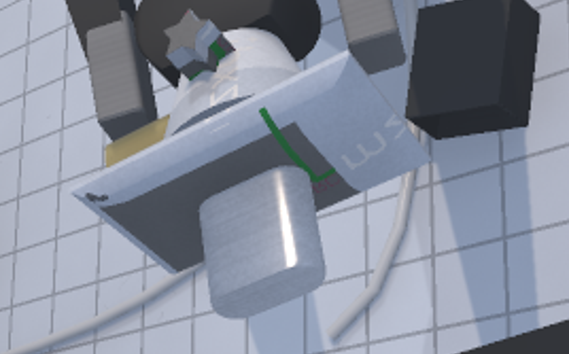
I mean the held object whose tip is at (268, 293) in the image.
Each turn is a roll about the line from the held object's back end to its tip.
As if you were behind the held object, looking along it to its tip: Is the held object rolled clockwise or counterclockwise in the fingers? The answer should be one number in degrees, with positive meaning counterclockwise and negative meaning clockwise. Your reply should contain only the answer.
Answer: -14
